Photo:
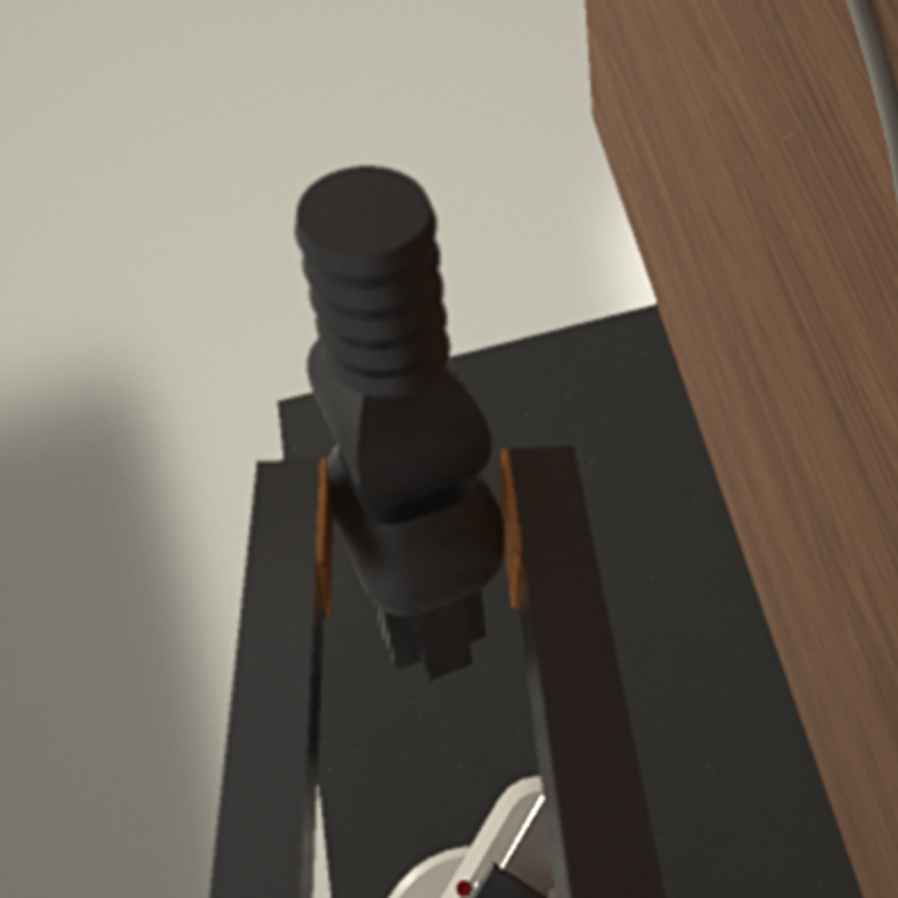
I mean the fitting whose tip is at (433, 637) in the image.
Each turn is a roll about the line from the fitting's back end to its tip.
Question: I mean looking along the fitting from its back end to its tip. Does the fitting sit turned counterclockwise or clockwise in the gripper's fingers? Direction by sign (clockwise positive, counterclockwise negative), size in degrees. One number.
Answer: -19
